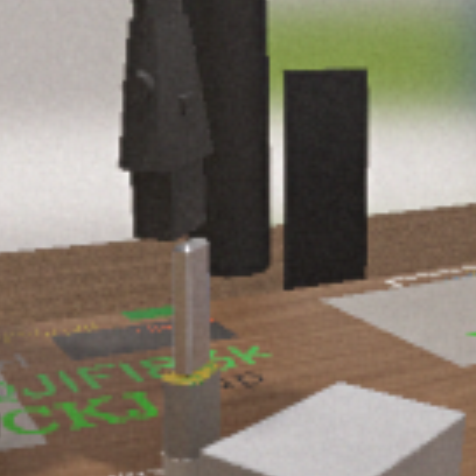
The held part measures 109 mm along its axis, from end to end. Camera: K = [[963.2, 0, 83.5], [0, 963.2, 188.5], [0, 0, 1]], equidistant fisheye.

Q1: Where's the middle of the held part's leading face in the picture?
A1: [170, 230]

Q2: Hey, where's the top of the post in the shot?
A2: [190, 242]

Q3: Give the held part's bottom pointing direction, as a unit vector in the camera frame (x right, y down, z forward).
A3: [0.07, 0.97, 0.22]

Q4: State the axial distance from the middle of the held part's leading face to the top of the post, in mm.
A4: 3.3

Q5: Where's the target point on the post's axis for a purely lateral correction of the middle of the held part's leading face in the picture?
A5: [190, 232]

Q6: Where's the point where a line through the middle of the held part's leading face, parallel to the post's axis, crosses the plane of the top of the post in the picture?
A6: [170, 240]

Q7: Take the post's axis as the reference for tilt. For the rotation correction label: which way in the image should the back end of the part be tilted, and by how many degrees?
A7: Right, 2°

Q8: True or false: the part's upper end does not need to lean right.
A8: false

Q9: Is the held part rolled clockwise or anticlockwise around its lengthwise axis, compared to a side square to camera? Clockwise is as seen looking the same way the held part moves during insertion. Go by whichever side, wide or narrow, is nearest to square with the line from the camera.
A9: clockwise

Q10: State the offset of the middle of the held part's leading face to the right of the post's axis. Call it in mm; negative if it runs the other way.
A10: -6.2

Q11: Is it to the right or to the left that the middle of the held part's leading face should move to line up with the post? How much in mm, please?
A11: 6.2 mm right

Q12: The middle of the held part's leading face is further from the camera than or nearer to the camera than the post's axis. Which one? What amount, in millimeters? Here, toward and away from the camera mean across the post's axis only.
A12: Unclear from this view: somewhere between 9.0 mm nearer and 12.0 mm further. I'd look again from closer, or from another side.
